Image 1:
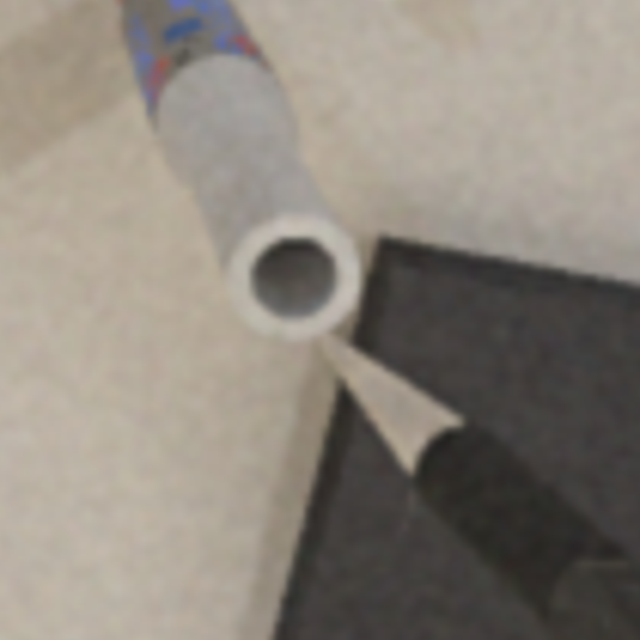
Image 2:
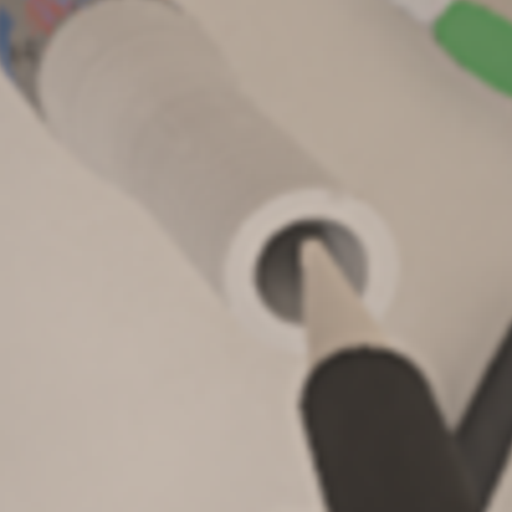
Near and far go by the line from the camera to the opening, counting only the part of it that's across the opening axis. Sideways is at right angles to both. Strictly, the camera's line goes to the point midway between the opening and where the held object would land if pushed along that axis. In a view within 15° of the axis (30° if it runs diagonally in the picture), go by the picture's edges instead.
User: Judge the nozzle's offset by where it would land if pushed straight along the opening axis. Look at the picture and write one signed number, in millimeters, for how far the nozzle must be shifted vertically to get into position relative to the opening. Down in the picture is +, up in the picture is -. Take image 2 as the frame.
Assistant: +4.6 mm
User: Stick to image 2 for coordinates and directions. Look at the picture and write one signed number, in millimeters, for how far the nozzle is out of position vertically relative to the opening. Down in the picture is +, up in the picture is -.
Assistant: -4.6 mm
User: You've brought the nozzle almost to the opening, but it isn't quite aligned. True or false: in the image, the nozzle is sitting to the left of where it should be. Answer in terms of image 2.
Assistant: True
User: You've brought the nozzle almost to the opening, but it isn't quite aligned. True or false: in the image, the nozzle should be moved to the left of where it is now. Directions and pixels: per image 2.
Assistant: False
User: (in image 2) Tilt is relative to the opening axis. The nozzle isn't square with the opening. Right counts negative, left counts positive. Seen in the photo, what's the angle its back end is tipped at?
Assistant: 11°
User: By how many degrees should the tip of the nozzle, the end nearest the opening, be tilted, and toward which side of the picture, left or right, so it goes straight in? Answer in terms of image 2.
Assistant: 11° to the left
